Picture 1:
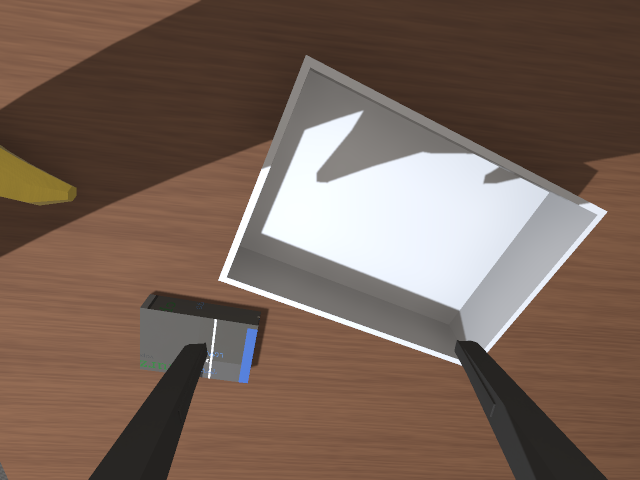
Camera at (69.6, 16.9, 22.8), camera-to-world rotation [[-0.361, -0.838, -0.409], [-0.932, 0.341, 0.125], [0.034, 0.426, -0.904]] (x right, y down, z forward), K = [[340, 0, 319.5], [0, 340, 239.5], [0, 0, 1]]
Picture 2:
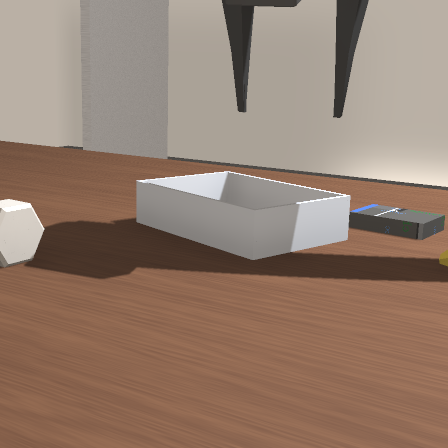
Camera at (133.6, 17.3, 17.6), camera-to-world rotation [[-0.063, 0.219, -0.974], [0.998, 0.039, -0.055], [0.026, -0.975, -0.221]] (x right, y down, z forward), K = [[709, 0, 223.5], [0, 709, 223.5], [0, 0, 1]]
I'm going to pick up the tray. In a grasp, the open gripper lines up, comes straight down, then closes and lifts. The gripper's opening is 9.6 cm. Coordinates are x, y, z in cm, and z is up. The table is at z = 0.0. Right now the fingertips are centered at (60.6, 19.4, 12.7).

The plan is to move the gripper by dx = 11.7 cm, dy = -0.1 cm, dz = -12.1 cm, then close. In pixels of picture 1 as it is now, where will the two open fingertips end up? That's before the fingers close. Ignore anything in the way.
(162, 46) and (332, 50)

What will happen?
A finger catches its edge, and pushes it aside.

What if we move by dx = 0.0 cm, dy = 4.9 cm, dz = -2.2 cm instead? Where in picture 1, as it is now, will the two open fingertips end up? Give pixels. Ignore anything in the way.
(123, 346) and (333, 344)

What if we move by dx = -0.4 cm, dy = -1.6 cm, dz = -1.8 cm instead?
(256, 313) and (478, 311)

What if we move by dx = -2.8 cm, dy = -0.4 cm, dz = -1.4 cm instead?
(254, 367) and (465, 364)

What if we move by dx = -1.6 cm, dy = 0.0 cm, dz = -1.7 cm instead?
(235, 346) and (447, 343)

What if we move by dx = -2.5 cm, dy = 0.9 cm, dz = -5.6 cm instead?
(241, 314) and (410, 313)

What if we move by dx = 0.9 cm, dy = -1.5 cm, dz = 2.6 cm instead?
(215, 372) and (531, 368)

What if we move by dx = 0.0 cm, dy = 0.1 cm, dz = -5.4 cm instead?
(231, 275) and (412, 274)

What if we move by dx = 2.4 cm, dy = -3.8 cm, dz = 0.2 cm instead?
(270, 267) and (550, 267)
